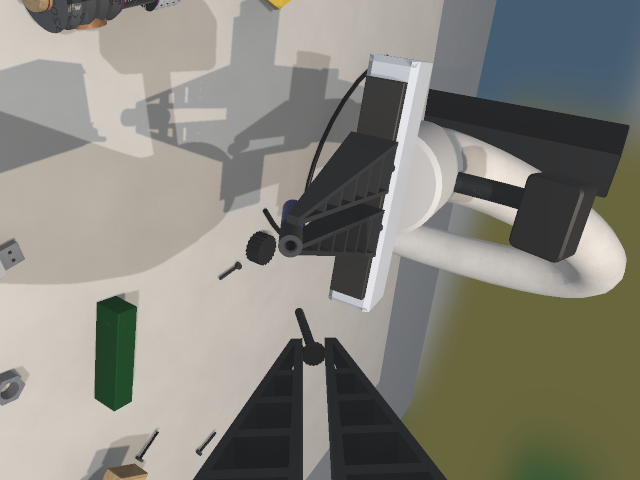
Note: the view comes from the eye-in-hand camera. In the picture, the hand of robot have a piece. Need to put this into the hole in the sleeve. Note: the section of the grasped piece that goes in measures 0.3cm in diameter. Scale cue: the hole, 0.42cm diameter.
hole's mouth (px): x=290, y=246
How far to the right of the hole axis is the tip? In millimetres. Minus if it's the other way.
4.1
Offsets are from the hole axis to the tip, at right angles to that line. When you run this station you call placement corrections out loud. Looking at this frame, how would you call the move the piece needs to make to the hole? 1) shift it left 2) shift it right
1
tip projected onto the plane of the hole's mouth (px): x=299, y=273
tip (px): x=298, y=311
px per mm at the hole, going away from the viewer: 2.4
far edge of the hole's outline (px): x=290, y=251
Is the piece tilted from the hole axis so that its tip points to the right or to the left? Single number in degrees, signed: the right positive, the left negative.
-11
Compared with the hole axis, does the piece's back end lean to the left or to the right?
right
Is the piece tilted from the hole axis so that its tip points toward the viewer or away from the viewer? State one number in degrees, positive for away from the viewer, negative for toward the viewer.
1
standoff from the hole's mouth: 28.6 mm
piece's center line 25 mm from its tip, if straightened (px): x=297, y=355
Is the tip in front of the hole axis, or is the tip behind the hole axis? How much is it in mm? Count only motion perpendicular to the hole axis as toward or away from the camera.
behind, 11.5 mm
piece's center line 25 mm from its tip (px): x=313, y=353
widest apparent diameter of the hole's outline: 11 px
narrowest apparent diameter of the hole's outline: 10 px
